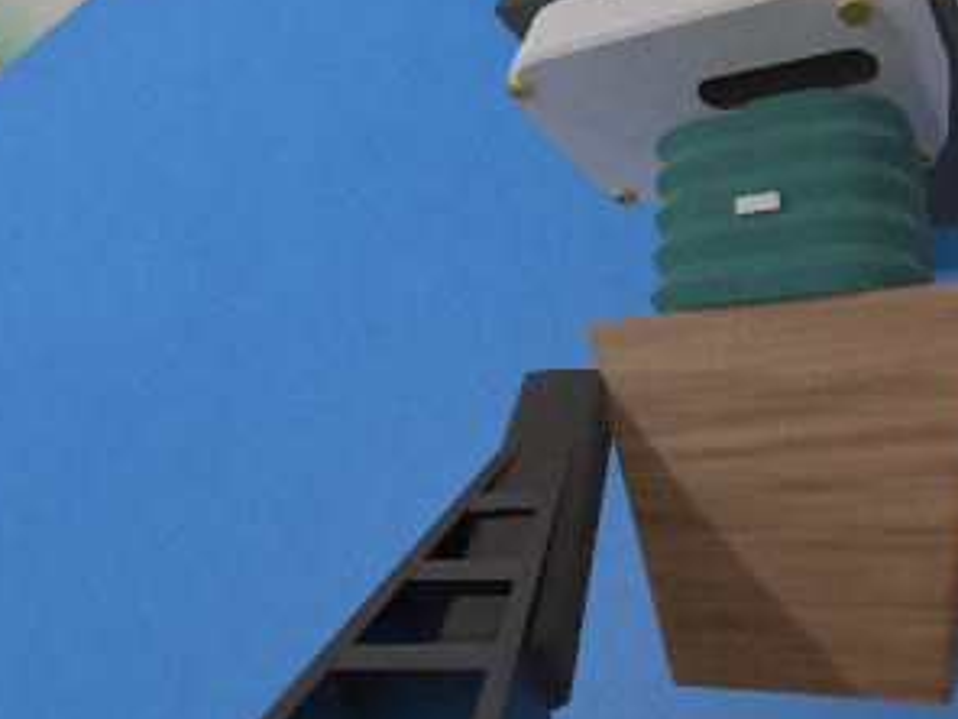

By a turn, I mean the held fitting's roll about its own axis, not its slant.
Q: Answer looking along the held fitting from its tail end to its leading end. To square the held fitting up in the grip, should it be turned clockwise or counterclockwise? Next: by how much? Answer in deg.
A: 22° clockwise
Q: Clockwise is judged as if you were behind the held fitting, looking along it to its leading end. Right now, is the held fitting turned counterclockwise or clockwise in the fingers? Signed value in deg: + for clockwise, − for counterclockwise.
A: -22
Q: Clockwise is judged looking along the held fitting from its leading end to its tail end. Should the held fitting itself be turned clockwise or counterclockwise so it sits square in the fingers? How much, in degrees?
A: 22° counterclockwise
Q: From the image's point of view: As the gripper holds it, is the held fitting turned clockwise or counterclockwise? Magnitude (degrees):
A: 22° counterclockwise
